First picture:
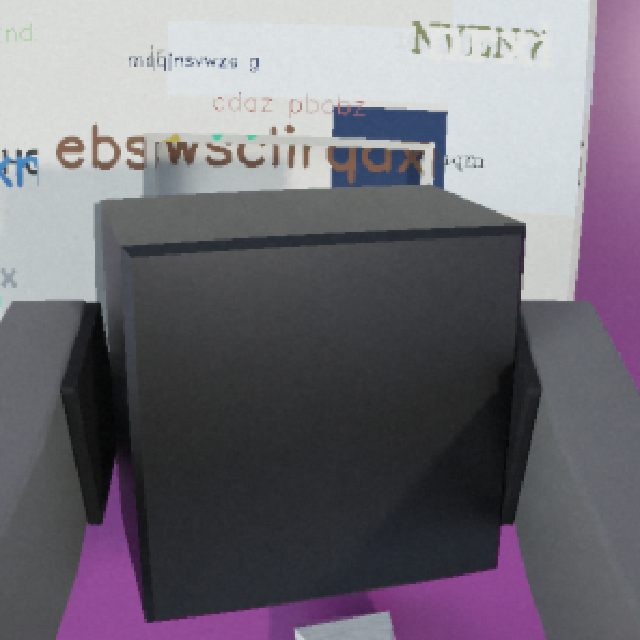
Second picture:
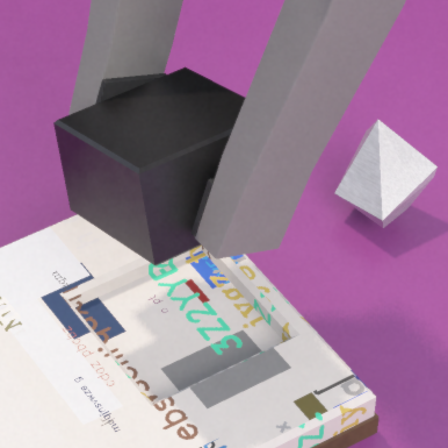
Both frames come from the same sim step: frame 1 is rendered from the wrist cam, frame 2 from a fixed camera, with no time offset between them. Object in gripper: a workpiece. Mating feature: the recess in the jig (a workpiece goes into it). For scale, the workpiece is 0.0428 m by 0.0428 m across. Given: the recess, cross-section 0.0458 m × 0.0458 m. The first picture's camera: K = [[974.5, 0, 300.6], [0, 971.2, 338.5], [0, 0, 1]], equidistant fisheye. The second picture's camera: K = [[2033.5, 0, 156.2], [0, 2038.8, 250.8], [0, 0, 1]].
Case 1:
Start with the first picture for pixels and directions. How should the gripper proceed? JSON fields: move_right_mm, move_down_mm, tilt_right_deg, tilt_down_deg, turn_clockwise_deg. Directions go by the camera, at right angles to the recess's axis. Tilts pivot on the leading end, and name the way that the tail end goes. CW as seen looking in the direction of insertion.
{"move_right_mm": -0.7, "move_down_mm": 0.1, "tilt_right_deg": -18, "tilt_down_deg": -1, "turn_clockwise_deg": 2}
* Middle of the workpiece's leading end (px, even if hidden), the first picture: (271, 349)
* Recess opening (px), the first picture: (284, 278)
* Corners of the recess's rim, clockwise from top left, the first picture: (153, 142), (425, 151), (409, 408), (155, 396)
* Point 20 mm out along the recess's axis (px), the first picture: (276, 309)
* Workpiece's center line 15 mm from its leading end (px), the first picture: (301, 389)
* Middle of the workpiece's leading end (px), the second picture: (178, 209)
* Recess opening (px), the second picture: (178, 314)
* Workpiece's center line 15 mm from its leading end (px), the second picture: (170, 160)
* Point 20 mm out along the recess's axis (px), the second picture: (179, 264)
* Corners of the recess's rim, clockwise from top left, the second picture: (67, 295), (202, 234), (291, 333), (153, 399)
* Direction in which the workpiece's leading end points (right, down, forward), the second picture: [0.15, 0.86, 0.49]
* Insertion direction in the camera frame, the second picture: [0.00, 0.70, 0.71]
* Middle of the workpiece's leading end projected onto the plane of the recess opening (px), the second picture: (177, 312)
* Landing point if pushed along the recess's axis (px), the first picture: (288, 277)
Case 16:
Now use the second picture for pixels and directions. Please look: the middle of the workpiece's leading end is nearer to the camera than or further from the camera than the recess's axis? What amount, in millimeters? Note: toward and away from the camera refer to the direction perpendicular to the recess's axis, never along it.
0.5 mm further
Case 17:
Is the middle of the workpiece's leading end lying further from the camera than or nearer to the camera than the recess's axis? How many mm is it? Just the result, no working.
0.5 mm further
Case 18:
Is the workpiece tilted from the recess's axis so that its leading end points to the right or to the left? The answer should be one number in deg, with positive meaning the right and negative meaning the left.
+9.1
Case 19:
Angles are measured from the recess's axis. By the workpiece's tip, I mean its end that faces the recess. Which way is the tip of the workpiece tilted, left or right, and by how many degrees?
Right, 9.1 degrees
